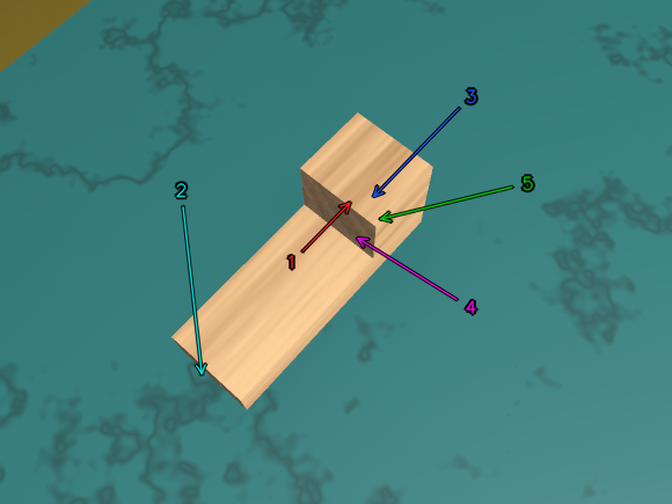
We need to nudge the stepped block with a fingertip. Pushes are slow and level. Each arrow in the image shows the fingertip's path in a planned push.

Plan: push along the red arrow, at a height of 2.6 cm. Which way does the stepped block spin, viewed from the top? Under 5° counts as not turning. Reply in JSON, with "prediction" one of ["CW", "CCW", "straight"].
{"prediction": "straight"}
